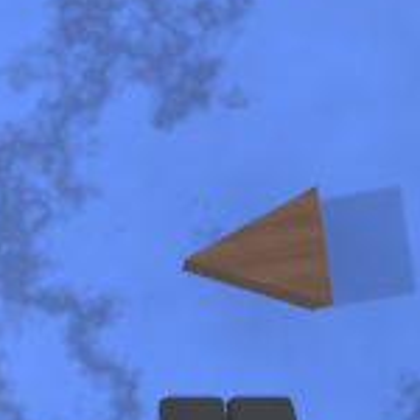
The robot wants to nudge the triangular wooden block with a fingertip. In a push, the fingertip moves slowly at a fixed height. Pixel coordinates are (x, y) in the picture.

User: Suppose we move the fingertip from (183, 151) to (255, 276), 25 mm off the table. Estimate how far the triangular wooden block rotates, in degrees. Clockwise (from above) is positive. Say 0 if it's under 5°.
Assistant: -65
